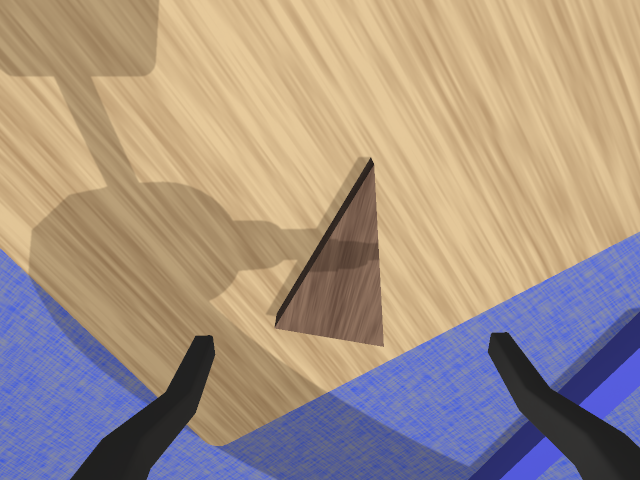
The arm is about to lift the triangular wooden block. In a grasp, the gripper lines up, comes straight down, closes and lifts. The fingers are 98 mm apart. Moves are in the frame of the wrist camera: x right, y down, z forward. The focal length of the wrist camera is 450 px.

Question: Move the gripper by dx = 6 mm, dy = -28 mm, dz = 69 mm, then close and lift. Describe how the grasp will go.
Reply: A finger catches its edge, and pushes it aside.

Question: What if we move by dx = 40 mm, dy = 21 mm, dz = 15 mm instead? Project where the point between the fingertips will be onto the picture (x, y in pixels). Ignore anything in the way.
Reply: (450, 389)

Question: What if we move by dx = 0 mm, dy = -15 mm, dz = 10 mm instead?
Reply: (349, 297)

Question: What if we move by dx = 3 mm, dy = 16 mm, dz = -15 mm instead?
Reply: (363, 406)

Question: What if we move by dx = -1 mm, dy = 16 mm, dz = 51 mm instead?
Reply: (342, 352)
